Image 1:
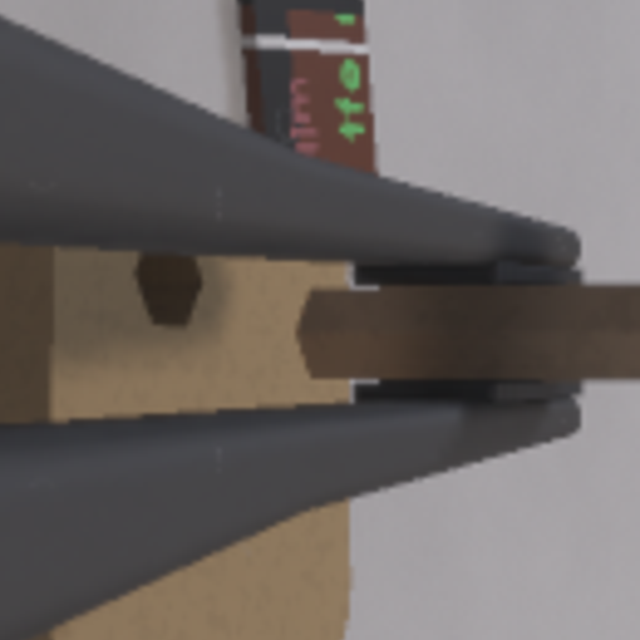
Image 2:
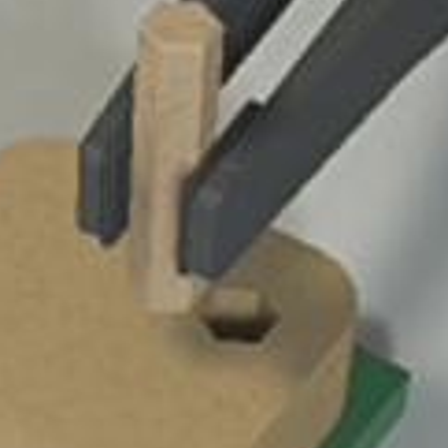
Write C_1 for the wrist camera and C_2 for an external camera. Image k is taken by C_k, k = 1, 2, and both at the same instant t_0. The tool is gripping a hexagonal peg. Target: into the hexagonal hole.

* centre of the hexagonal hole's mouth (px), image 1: (169, 277)
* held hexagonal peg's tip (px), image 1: (320, 333)
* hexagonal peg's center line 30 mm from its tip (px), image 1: (639, 332)
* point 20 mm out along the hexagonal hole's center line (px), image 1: (376, 263)
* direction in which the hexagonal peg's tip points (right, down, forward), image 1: [-0.92, 0.01, 0.38]
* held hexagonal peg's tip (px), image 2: (167, 289)
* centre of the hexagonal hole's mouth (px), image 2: (238, 315)
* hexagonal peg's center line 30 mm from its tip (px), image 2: (177, 81)
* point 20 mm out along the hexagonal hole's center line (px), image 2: (253, 186)
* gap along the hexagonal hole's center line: 9.0 mm
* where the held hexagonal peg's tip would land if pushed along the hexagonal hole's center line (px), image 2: (161, 346)
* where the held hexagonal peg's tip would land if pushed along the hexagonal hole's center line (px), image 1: (232, 337)

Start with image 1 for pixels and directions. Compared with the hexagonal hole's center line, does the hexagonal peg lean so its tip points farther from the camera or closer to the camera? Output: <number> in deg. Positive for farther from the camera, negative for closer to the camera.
0

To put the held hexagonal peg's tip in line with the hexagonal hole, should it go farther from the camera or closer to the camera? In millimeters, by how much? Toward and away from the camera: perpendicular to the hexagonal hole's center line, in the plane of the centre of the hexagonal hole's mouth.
closer, 8.7 mm

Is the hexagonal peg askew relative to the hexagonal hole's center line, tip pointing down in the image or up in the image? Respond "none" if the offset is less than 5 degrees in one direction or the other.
none

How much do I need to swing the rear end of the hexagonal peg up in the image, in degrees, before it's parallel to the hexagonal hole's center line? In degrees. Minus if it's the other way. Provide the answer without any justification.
2
